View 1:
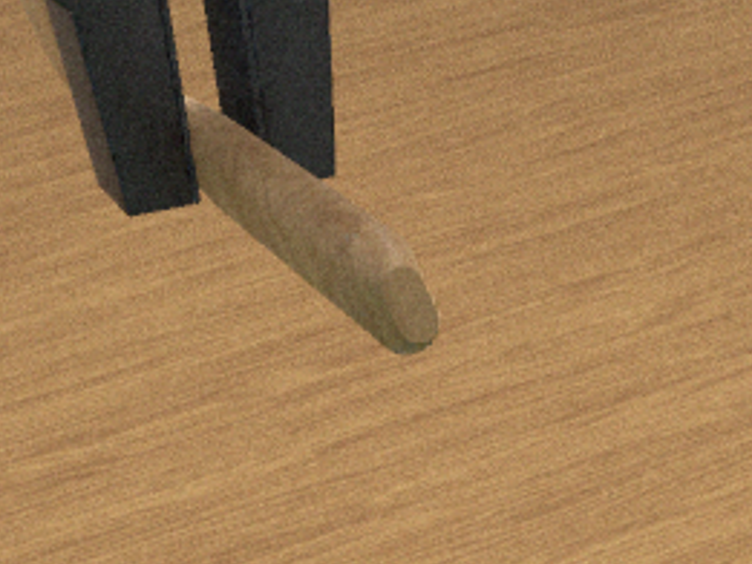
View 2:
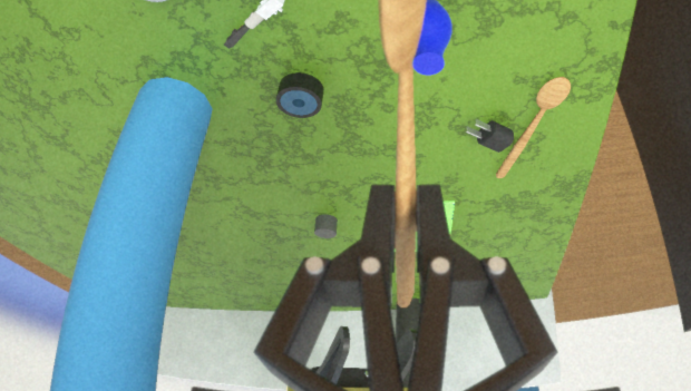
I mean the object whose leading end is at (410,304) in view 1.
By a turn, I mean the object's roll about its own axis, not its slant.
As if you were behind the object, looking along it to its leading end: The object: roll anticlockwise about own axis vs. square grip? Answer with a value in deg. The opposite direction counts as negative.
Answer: -18

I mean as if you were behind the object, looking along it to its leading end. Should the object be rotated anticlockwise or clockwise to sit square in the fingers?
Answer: Anticlockwise

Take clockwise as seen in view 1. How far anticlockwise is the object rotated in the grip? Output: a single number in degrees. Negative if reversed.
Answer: 18

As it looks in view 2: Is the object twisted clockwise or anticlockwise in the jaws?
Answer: Clockwise
